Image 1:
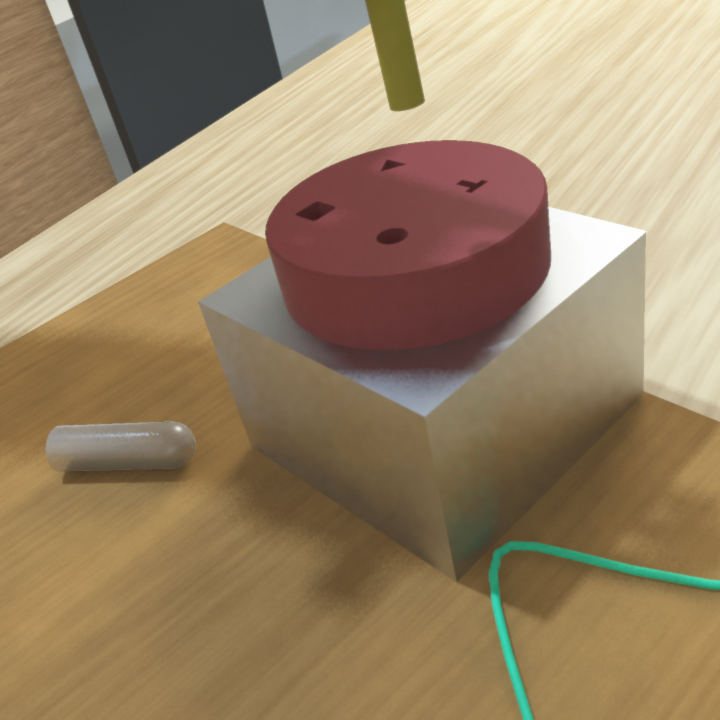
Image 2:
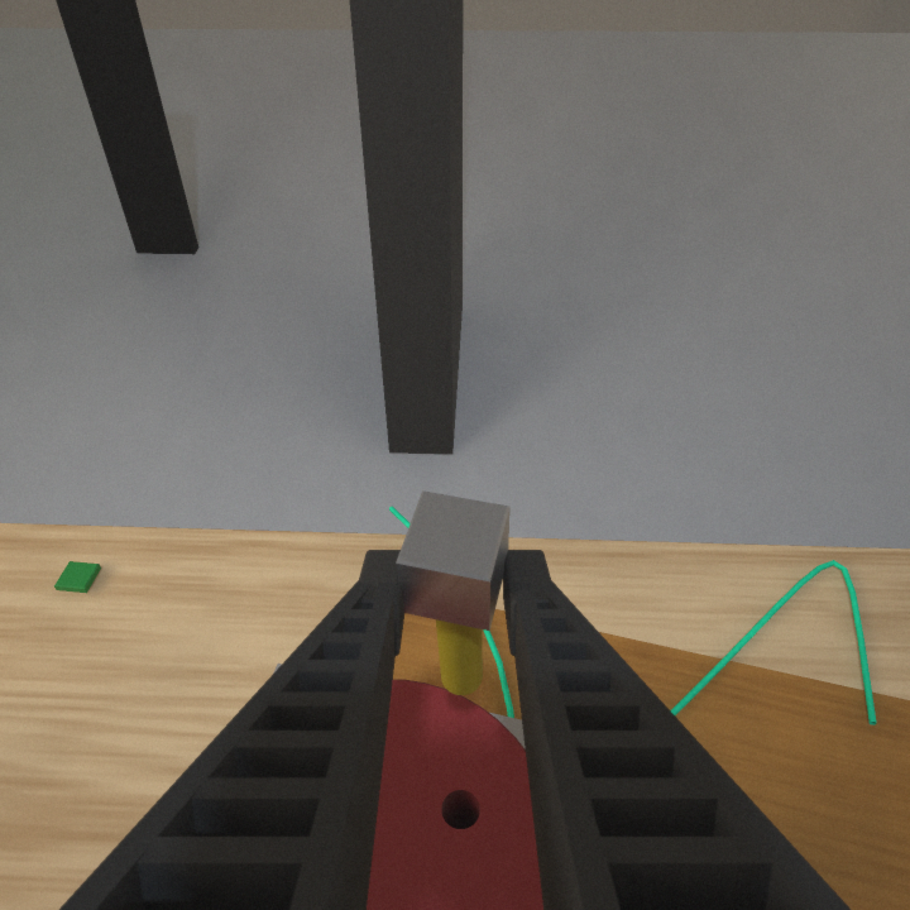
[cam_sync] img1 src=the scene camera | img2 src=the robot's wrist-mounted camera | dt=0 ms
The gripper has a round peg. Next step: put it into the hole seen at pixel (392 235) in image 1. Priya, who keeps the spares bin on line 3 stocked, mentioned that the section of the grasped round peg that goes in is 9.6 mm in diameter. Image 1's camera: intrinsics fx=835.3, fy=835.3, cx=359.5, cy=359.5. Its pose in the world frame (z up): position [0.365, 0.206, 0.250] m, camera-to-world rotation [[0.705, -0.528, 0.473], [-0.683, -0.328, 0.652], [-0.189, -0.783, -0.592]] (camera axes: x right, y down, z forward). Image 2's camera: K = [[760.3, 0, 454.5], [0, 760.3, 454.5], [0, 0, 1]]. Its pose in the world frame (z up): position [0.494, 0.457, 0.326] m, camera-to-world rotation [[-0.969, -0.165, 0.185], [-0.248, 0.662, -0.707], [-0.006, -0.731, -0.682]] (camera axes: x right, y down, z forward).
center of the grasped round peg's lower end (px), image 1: (407, 104)
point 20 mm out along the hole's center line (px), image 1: (380, 176)
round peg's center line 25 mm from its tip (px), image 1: (386, 8)
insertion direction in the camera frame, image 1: [0.19, 0.78, 0.59]
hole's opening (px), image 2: (460, 809)
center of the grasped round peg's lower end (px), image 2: (461, 675)
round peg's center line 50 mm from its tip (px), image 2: (455, 550)
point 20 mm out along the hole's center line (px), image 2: (460, 774)
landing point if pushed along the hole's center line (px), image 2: (461, 759)
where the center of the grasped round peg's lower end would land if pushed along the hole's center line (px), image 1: (429, 241)

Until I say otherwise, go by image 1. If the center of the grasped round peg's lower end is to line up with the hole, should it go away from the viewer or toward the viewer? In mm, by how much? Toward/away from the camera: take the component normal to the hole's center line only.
away, 7.6 mm

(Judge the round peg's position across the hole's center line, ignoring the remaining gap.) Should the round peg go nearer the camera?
No

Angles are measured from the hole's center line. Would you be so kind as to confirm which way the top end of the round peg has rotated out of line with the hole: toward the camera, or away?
Away

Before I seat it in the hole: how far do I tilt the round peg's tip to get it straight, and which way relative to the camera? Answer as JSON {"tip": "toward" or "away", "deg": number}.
{"tip": "away", "deg": 4}

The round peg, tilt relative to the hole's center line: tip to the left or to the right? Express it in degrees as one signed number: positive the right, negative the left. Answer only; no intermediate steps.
3

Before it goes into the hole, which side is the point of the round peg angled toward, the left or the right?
It's angled toward the right.

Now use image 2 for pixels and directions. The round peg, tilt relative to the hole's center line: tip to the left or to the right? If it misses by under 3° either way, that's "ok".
ok

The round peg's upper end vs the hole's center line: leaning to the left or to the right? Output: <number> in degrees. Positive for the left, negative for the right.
1
